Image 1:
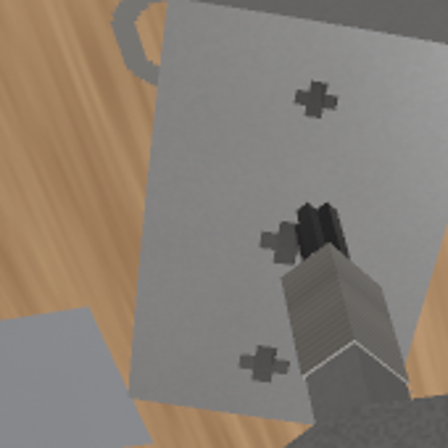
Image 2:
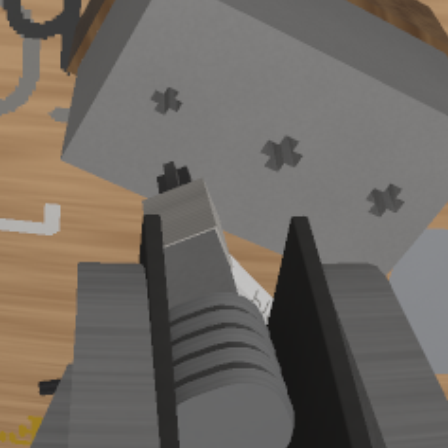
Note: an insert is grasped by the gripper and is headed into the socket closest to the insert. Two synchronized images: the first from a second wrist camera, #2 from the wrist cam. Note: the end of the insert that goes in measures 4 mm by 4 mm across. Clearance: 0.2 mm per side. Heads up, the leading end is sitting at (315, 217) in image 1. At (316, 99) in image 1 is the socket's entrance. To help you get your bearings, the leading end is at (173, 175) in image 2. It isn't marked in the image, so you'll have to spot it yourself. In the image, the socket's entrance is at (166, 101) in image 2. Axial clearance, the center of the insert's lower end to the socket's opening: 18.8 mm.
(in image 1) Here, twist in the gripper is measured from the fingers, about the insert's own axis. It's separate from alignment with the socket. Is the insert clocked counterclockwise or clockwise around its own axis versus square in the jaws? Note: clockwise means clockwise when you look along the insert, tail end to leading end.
Counterclockwise
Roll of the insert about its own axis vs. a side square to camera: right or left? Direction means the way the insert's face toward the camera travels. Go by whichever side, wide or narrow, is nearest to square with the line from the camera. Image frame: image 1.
Left
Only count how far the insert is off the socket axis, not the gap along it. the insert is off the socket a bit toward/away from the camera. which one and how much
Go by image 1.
away, 0.7 mm
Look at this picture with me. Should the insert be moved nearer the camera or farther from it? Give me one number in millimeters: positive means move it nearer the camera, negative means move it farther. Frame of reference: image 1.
+0.7 mm
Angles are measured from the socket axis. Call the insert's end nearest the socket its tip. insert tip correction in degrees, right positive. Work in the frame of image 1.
11
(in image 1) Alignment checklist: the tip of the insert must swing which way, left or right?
right
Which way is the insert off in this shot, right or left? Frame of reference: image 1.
It's off to the right.
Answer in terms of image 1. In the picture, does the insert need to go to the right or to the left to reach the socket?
It needs to go to the left.
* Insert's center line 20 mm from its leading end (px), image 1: (355, 375)
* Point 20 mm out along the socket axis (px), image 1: (306, 218)
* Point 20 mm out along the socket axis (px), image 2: (165, 184)
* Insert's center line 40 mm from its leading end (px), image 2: (215, 378)
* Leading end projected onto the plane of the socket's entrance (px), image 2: (173, 98)
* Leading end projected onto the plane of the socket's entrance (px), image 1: (323, 106)
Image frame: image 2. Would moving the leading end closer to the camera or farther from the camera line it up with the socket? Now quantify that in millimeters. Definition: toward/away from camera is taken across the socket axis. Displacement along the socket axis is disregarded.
Farther, 0.5 mm
